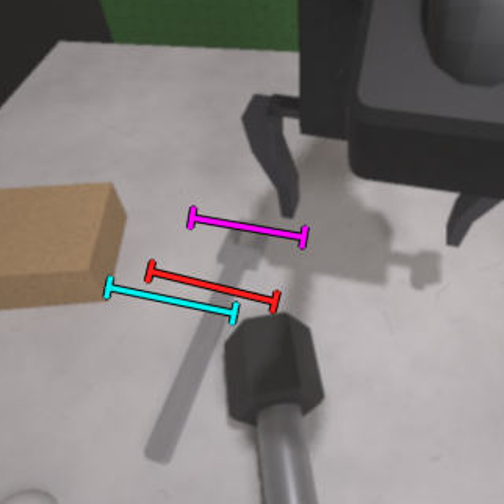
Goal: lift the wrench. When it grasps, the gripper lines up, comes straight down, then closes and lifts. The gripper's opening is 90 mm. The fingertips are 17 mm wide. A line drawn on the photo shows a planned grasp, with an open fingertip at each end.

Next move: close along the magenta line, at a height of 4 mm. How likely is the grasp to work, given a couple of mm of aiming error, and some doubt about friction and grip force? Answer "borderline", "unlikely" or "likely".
likely
